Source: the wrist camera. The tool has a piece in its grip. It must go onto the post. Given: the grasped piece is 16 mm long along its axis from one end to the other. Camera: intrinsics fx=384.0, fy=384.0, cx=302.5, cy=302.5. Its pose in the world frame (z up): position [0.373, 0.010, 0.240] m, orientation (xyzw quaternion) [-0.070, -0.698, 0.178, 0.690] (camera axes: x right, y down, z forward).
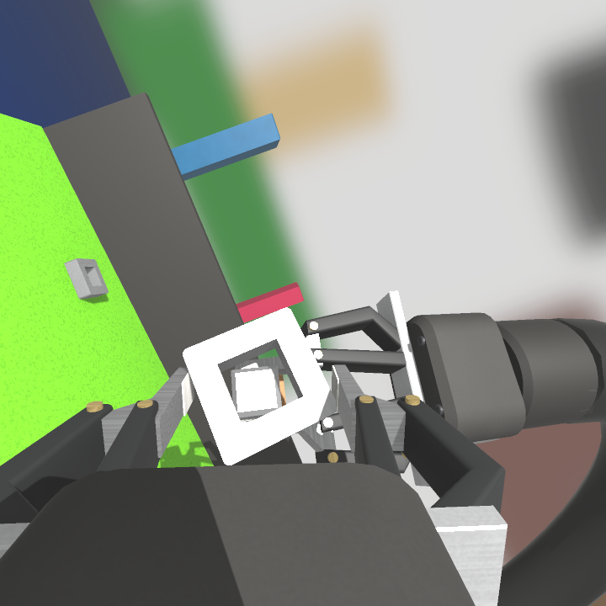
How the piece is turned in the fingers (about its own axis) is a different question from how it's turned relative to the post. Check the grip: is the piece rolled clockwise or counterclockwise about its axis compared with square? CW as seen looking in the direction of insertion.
Counterclockwise
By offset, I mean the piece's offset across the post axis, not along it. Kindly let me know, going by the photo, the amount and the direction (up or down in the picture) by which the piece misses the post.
Up, 1 mm
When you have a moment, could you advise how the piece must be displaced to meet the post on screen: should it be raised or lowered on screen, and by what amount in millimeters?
Lowered, 1 mm
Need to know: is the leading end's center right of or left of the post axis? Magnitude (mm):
Right, 2 mm
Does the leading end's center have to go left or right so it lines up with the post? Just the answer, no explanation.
Left
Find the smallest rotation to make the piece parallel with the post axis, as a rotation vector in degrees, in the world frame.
[1, 2, -2]
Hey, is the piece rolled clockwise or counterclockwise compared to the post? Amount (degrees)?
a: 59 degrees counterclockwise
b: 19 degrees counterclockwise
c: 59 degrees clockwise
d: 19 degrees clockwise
b
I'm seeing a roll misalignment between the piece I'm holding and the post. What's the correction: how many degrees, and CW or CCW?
19° CW
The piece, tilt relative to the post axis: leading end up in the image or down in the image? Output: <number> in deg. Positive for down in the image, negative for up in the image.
-1
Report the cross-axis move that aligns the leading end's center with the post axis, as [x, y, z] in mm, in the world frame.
[0.4, 0.4, -2.1]
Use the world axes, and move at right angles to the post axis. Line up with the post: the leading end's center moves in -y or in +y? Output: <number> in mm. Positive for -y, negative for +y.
0
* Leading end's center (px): (260, 386)
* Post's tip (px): (256, 390)
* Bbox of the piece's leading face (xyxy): [188, 318, 333, 466]
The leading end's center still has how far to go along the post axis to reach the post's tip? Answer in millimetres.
Hard to tell when looking along the axis: roughly 0 to 5 mm. A side view would settle it.
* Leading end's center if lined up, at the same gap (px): (255, 389)
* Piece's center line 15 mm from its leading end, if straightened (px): (258, 379)
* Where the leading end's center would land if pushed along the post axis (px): (260, 387)
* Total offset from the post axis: 2 mm
